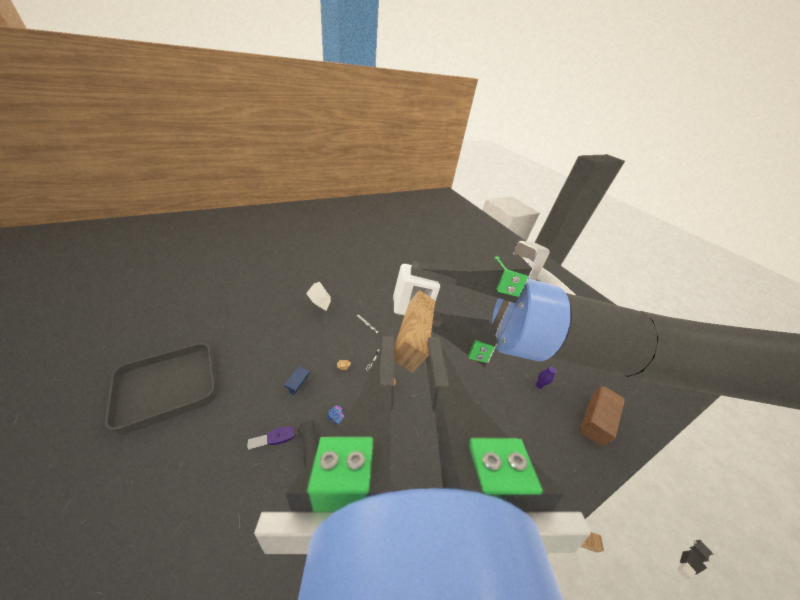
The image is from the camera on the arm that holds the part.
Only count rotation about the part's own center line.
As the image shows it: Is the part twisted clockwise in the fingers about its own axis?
yes
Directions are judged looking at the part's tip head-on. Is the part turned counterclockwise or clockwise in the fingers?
counterclockwise
